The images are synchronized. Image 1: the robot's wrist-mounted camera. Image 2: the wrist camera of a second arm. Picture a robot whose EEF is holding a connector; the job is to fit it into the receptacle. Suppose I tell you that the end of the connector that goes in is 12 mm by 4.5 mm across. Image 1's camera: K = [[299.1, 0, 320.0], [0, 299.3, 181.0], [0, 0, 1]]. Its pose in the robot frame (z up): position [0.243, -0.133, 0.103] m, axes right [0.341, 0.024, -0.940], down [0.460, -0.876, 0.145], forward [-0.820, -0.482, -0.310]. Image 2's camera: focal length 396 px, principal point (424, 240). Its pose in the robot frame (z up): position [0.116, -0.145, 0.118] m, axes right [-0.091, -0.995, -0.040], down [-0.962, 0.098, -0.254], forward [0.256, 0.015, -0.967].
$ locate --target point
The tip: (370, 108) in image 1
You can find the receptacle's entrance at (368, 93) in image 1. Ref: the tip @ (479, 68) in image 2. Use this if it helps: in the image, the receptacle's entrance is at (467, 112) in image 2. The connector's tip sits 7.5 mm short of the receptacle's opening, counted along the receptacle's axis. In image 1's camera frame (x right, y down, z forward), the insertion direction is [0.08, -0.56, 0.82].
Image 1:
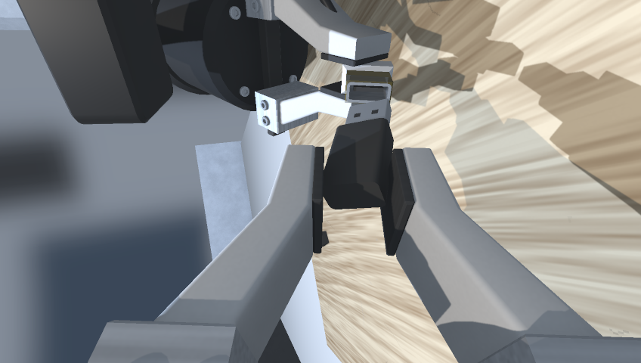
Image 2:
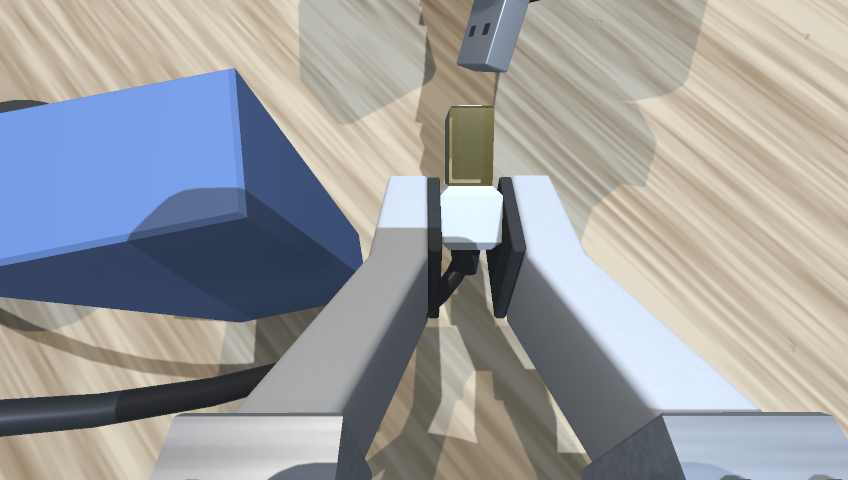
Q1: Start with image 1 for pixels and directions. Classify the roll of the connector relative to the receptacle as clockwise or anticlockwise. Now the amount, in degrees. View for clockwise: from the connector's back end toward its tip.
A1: Anticlockwise, 22°
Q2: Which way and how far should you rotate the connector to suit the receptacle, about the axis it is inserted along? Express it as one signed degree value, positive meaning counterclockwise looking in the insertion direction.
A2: -22°
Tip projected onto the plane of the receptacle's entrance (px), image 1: (369, 99)
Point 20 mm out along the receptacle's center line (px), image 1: (371, 116)
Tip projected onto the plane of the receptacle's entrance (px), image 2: (478, 112)
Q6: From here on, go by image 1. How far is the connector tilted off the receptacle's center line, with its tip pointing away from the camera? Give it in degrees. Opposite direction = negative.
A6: -13
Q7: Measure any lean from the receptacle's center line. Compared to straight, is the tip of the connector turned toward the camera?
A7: Yes
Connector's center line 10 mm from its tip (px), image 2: (497, 7)
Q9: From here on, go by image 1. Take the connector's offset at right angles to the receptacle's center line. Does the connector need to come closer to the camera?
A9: Yes.
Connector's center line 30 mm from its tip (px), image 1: (355, 181)
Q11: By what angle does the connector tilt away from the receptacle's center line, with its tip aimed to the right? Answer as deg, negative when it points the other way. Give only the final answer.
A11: +12
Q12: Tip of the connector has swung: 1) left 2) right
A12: 2
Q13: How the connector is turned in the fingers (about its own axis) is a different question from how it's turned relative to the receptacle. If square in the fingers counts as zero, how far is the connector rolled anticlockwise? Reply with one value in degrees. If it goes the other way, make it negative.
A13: +23
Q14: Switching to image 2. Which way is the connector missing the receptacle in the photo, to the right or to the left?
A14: It's missing it to the right.
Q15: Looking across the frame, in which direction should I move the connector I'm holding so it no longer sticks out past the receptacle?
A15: To the left.
